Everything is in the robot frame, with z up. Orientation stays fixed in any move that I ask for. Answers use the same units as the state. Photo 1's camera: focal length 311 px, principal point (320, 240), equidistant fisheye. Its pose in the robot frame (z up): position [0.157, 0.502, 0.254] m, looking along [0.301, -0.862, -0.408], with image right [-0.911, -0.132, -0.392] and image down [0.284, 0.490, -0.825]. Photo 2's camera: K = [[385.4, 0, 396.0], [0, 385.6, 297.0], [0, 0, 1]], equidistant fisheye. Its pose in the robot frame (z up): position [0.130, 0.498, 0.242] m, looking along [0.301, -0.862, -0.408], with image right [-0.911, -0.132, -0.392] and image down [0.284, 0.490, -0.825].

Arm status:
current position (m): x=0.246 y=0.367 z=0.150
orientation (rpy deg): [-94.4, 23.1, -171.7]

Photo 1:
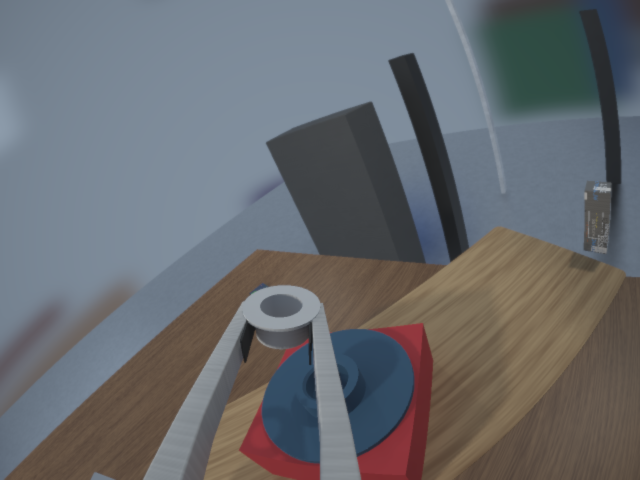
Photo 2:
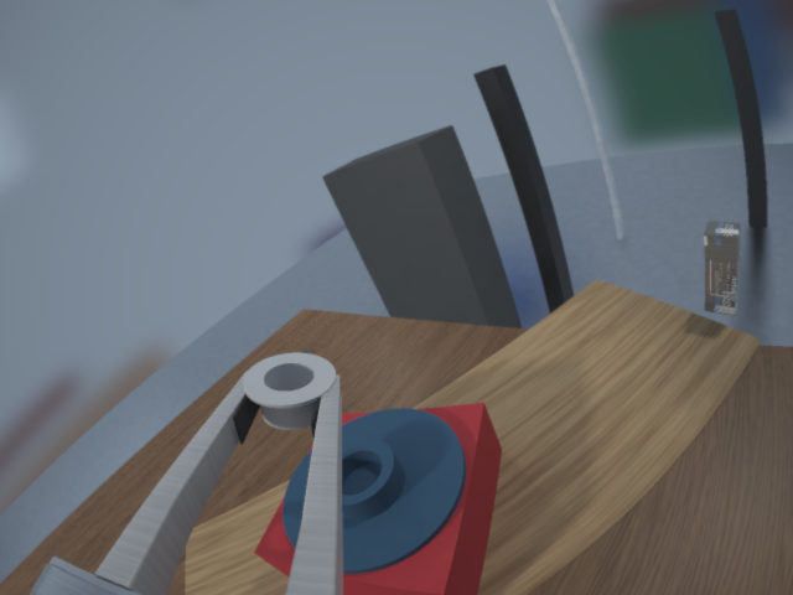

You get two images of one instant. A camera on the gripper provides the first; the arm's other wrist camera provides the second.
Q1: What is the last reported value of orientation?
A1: [-94.4, 23.1, -171.7]
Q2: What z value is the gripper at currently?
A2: 0.150
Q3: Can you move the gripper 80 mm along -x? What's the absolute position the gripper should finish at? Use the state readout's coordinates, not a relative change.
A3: x=0.166 y=0.367 z=0.150
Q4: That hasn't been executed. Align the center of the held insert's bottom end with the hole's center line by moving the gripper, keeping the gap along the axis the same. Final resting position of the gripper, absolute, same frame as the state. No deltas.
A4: x=0.244 y=0.362 z=0.150
